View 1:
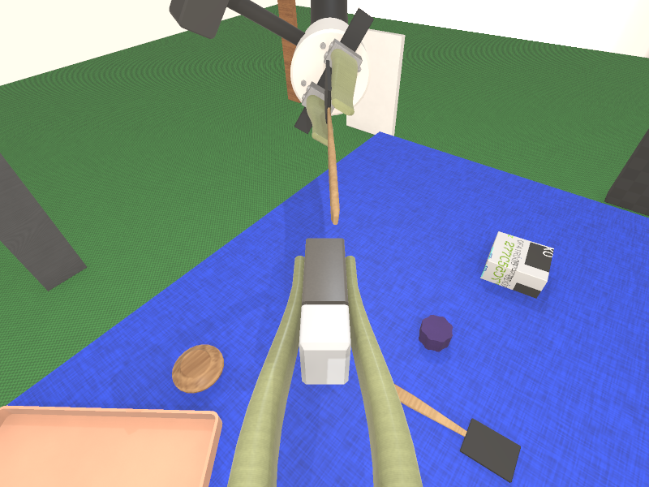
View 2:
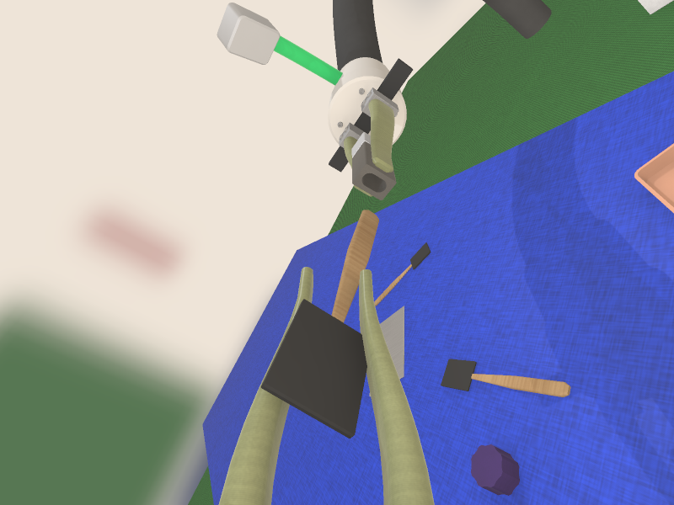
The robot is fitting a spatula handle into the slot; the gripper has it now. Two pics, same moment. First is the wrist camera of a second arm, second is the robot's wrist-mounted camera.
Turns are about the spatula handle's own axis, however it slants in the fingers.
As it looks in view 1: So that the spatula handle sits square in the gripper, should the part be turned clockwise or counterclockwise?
clockwise
